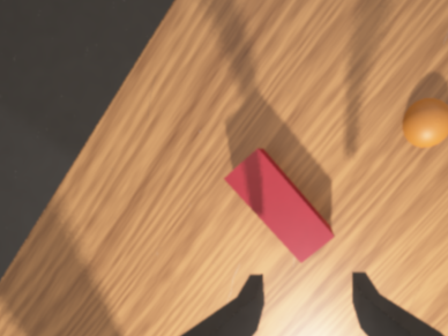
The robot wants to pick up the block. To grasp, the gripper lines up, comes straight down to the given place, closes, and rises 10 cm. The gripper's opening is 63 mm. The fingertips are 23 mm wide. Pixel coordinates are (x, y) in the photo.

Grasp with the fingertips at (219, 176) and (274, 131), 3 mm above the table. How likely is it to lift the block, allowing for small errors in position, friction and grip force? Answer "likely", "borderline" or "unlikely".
likely
